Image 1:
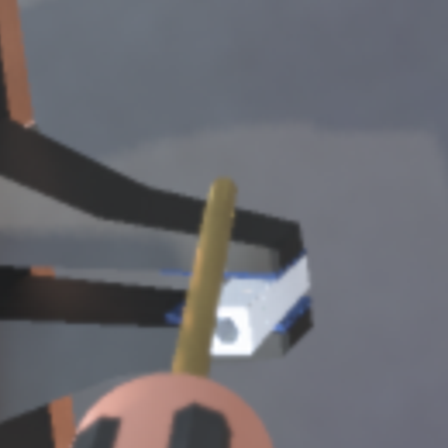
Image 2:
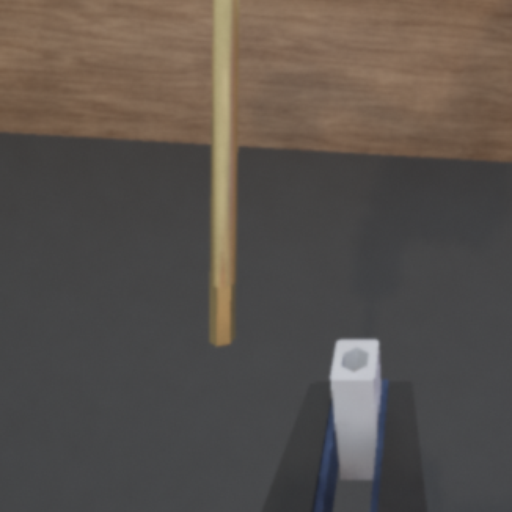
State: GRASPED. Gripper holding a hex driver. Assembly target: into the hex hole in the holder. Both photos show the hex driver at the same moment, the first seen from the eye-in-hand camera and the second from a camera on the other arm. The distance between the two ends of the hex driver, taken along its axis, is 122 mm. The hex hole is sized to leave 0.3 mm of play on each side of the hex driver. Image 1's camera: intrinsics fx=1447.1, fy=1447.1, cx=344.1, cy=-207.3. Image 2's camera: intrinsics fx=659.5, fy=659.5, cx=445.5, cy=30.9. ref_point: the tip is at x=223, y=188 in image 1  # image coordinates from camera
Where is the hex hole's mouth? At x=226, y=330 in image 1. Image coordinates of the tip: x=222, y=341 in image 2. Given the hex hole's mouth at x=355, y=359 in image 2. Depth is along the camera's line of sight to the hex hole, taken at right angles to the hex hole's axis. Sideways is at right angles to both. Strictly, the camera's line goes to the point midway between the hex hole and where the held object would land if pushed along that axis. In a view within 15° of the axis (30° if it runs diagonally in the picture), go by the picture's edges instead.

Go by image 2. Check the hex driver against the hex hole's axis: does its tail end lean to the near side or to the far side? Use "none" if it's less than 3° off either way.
Far side
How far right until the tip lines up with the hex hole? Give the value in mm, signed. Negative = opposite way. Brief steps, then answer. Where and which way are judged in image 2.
Tip at x=222, y=341, hex hole at x=355, y=359
Gap along the axis ≈ 0.8 mm
Pushed straight in, it lands at x=223, y=344
Its miss has a component of 130.3 px left
Scale that way ≈ 6.37 px/mm
Offset = 130.3 / 6.37 = 20.5 mm
Answer: 20.5
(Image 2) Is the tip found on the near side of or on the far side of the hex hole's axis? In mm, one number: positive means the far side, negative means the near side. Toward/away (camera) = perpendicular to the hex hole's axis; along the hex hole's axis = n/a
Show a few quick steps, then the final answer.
Image 2: tip at x=222, y=341, hex hole at x=355, y=359
Image 1: tip at x=223, y=188, hex hole at x=226, y=330
Let g be the gap along the axis, d the offset away from image 2's camera, and s the offset to the right in image 2
s ≈ -20.4 mm
In image 2 it looks 5.8 mm out along the axis: 0.66 g + 0.75 d + 0.1 s = 5.8
In image 1 it looks -13.7 mm out along the axis: 0.58 g - 0.74 d + 0.34 s = -13.7
Solving: g = 0.8 mm, d = 9.8 mm
Answer: 9.8
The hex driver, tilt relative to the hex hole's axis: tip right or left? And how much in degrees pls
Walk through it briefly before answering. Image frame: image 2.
Tip at x=222, y=341
50 mm back along its center line: x=225, y=41
If it were straight, that would be at x=174, y=71
The difference has a component of 46.6 px right
At about 7.06 px/mm, that's 46.6 / 7.06 = 6.6 mm
Its tail end leans asin(6.6 / 50) = 8° that way, so its tip points left
Answer: Left, 8°
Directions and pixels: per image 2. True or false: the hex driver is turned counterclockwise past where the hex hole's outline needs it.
False
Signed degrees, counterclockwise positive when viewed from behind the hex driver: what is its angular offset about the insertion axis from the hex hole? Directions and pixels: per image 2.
-7
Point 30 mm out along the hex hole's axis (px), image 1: x=132, y=431
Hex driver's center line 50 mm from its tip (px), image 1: x=196, y=341
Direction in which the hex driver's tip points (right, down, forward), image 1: [-0.02, -0.08, 1.00]
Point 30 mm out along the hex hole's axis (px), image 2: x=344, y=209
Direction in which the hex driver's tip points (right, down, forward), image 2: [-0.02, 1.00, 0.03]
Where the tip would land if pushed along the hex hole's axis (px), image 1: x=226, y=186
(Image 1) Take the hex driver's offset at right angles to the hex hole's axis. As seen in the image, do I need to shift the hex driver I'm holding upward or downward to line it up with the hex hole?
downward
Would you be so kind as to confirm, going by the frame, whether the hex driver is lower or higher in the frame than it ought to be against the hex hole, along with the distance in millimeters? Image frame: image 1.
Higher, 15.6 mm
